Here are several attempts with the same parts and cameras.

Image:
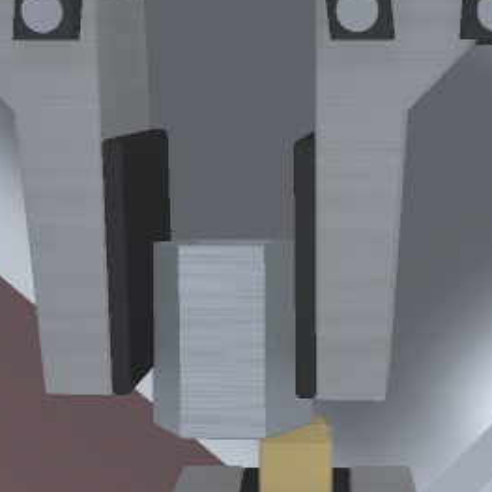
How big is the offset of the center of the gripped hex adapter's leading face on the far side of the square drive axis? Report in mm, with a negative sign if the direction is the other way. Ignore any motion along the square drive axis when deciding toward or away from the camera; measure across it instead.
-2.8
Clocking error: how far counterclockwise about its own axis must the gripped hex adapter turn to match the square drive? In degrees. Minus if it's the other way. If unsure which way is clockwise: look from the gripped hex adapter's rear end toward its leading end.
2
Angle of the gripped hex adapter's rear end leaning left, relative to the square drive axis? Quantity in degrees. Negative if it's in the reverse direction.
0
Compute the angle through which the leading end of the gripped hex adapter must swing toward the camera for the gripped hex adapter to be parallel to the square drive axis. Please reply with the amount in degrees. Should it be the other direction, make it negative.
0
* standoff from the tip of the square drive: 0.1 mm

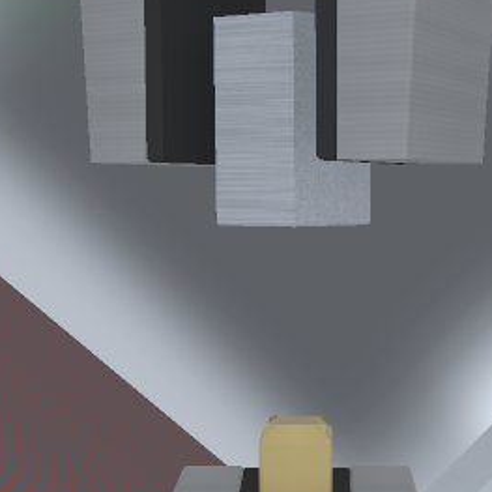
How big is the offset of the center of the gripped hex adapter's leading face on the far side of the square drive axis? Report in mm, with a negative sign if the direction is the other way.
-11.0
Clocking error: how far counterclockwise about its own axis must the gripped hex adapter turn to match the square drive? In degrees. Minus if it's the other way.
27
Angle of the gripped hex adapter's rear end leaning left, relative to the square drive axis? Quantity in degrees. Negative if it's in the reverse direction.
0
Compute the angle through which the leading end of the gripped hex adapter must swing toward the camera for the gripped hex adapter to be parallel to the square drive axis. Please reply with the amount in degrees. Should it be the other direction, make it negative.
1
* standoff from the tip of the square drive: 26.6 mm

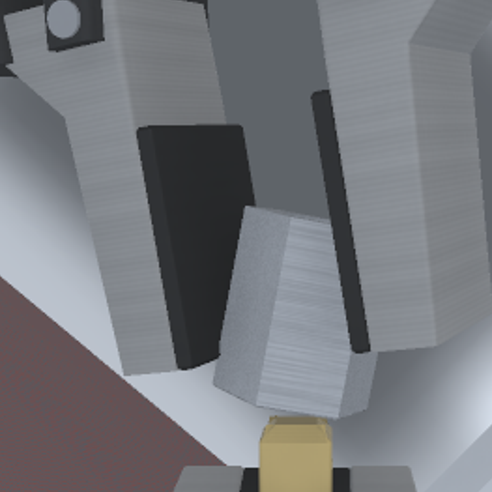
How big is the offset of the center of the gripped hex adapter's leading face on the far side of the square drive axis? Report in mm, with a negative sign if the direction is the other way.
-2.1
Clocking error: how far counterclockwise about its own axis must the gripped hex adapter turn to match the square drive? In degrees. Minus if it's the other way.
-8
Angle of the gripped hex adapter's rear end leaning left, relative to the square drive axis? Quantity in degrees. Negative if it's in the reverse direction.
-11
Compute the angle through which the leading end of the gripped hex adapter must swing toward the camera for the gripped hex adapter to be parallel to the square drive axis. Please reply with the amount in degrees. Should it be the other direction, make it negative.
1
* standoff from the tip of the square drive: 3.4 mm

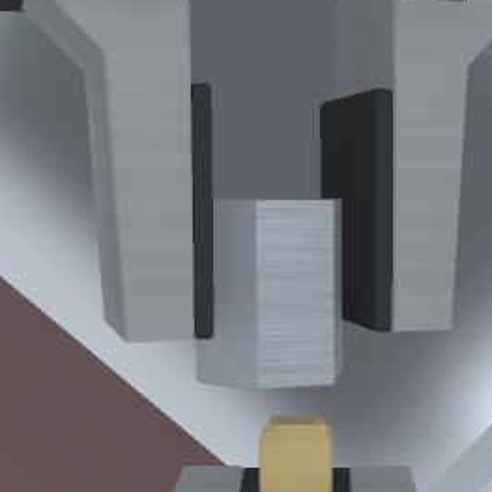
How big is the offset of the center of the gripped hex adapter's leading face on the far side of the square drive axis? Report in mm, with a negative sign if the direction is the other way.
1.5
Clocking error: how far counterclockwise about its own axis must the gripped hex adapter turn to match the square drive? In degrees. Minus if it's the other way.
-24
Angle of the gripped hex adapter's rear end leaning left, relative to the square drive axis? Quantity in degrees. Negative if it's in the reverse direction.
0
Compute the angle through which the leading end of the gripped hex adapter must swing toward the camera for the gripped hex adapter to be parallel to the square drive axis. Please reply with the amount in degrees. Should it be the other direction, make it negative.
0
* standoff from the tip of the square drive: 5.6 mm

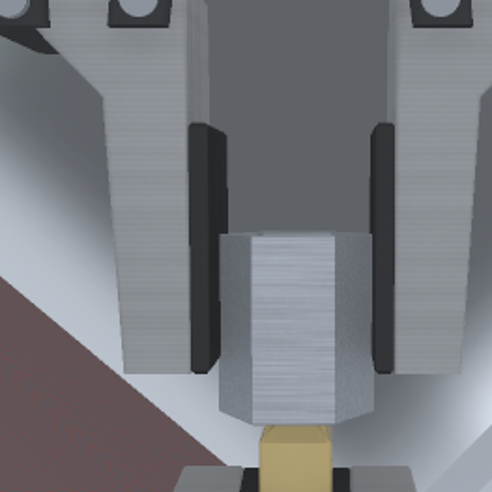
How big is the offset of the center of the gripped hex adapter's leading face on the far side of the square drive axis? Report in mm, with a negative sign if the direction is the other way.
0.0
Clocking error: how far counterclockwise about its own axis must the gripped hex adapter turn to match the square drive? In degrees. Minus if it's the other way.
0
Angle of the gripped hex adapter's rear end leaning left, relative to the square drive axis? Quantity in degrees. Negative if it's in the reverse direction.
0
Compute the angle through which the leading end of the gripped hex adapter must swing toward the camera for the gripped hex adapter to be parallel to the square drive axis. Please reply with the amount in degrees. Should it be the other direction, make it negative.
0
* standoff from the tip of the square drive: 1.1 mm

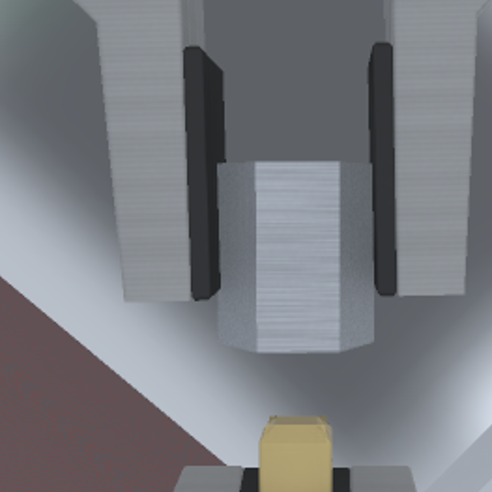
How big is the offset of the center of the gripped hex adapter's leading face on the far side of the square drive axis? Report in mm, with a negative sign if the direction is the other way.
0.2
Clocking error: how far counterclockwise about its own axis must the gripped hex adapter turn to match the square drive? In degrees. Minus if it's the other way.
-4
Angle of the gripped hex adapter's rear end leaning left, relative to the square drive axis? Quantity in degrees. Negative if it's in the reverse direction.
0
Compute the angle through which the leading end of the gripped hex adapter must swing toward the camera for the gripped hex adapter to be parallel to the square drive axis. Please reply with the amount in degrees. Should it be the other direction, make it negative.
0
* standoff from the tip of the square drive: 10.3 mm

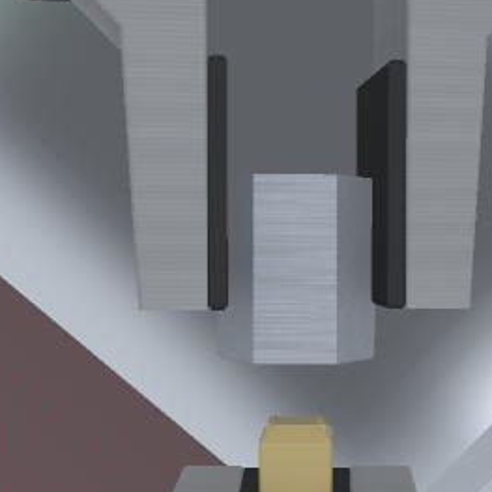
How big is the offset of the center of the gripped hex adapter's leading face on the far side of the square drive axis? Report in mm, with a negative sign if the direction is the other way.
0.0
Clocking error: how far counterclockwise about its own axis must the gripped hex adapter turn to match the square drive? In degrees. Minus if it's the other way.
-1
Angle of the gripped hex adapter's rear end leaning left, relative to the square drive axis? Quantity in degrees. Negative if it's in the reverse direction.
0
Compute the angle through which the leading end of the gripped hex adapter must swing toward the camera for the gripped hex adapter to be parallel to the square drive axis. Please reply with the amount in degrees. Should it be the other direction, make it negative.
-3
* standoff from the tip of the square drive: 8.4 mm

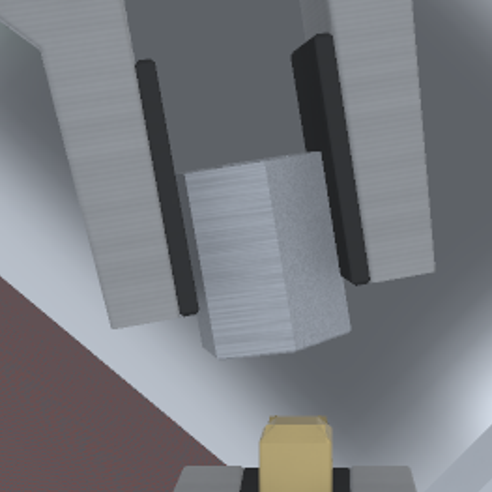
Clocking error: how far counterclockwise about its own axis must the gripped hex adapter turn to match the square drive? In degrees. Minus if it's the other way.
13
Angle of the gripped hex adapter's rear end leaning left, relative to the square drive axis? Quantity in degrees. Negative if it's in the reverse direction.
9
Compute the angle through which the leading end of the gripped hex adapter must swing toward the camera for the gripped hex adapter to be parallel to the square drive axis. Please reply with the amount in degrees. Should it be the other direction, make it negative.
3
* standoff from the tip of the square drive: 10.7 mm
